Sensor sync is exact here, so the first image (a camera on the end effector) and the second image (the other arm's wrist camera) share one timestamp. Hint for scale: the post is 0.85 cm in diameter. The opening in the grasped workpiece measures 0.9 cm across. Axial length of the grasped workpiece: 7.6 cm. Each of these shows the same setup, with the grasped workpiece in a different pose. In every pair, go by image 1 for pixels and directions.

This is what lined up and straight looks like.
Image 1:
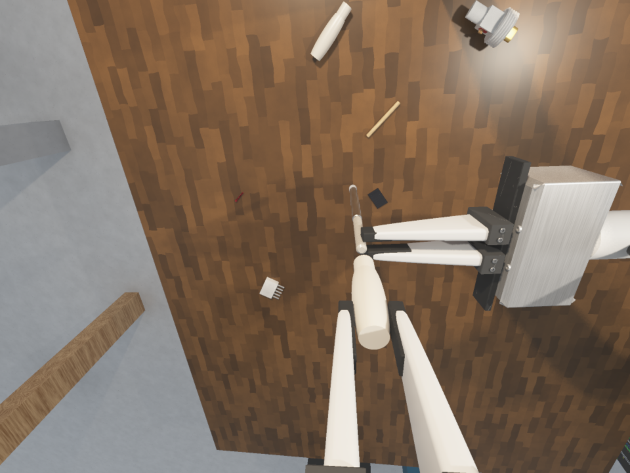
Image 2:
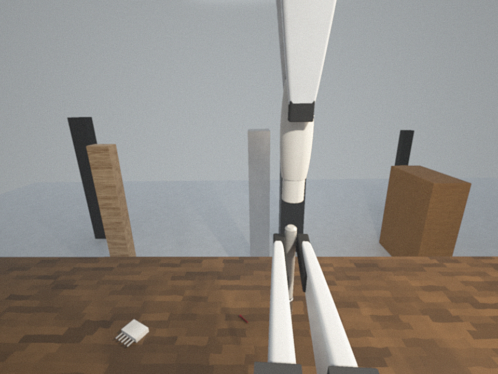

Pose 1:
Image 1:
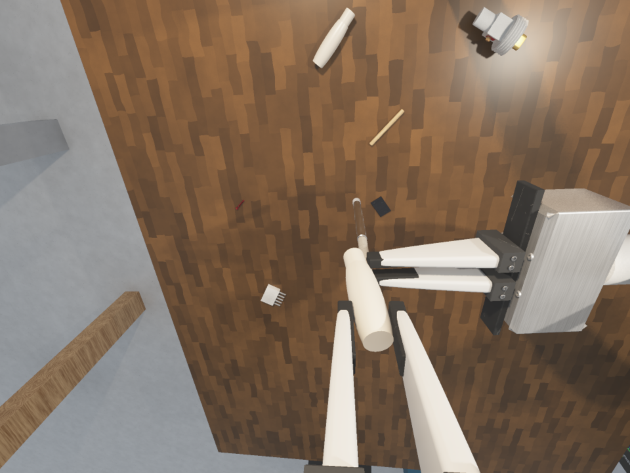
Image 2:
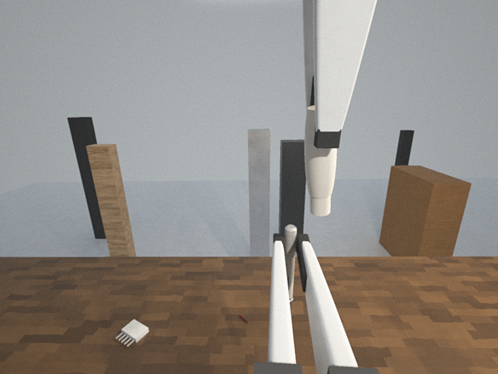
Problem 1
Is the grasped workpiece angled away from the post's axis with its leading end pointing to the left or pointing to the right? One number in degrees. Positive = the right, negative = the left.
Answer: -7

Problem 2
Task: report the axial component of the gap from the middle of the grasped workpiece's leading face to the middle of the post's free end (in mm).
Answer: 6.9

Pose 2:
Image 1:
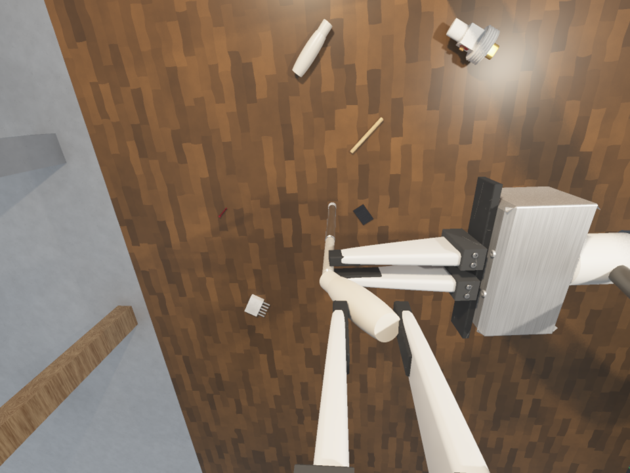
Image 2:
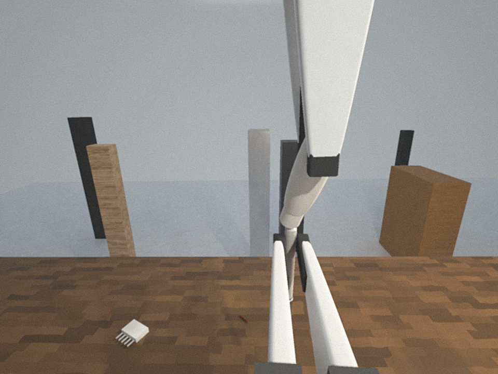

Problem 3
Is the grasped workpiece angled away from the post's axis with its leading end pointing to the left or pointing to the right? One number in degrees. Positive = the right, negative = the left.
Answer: -25

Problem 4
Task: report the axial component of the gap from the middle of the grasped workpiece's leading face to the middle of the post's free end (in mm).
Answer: 5.5

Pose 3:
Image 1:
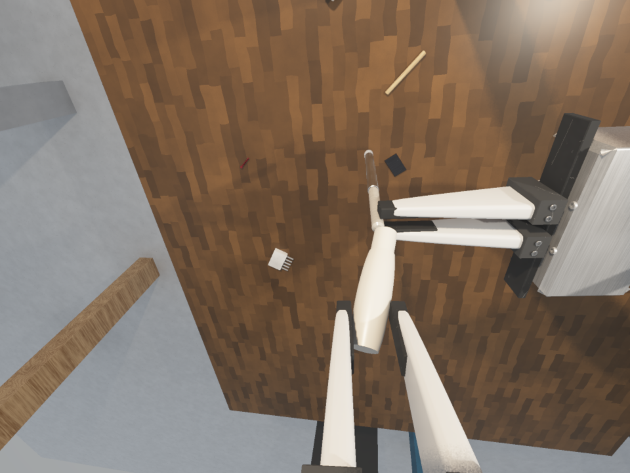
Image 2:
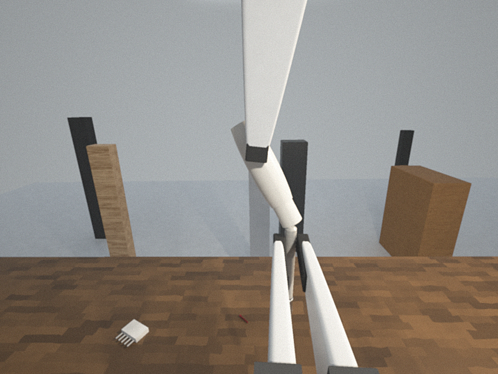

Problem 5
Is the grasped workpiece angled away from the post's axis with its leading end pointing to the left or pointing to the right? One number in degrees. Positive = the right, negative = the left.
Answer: 16

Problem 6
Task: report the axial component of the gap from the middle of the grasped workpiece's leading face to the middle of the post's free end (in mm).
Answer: 5.4

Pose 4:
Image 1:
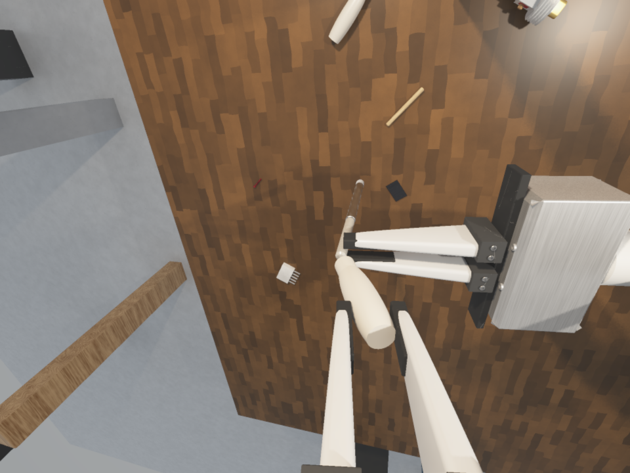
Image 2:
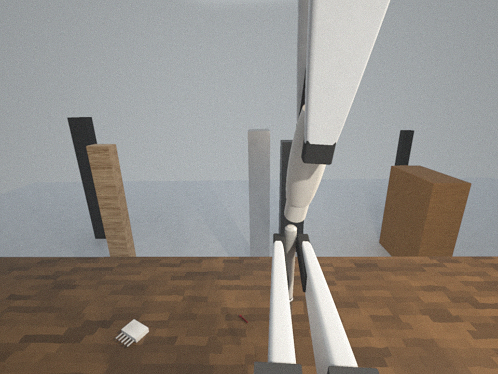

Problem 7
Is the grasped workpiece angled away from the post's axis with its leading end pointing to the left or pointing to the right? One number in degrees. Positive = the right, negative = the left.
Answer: -21

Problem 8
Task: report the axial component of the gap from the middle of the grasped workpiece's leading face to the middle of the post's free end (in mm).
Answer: 11.9
